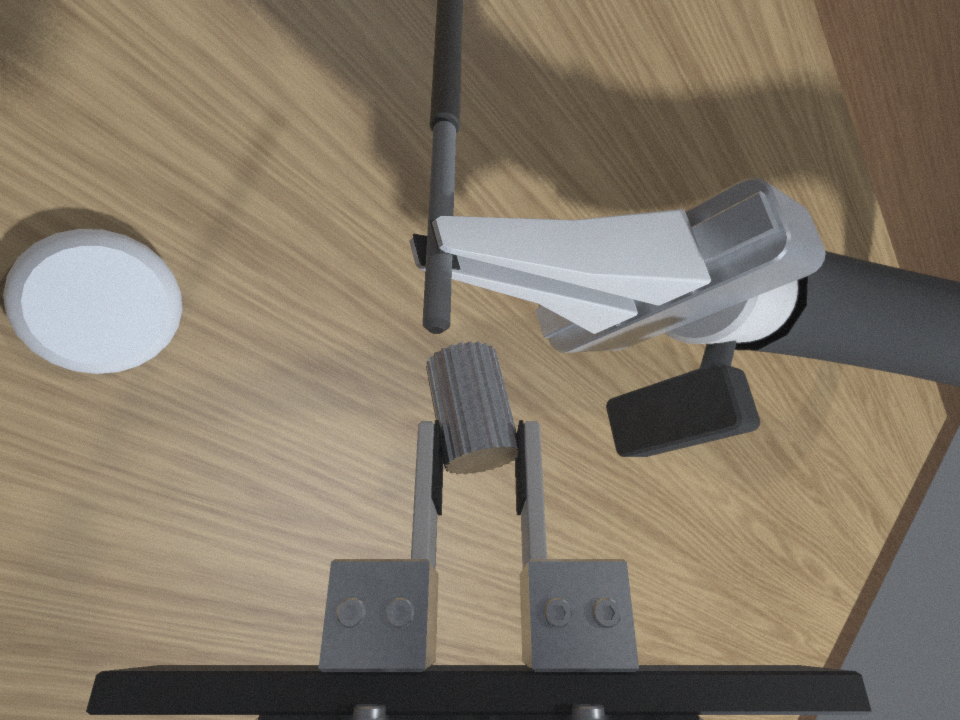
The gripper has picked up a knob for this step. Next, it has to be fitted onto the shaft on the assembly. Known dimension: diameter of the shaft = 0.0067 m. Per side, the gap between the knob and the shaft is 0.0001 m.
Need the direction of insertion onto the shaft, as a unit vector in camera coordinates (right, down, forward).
[0.00, -0.89, 0.45]

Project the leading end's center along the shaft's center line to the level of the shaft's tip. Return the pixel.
(462, 322)

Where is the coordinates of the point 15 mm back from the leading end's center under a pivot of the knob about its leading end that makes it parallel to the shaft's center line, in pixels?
(460, 423)

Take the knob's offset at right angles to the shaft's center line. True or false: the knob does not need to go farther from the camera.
False

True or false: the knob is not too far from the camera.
True

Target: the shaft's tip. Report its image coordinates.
(436, 330)

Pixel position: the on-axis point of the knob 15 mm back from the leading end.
(474, 421)

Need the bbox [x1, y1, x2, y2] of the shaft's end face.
[428, 326, 443, 334]

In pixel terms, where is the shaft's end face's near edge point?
(436, 326)

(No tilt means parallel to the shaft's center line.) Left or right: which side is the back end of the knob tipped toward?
Right

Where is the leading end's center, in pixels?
(461, 360)

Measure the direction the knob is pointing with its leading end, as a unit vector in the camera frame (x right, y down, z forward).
[-0.21, -0.87, 0.45]

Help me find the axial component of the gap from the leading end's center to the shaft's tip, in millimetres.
10

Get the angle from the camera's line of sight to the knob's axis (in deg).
63
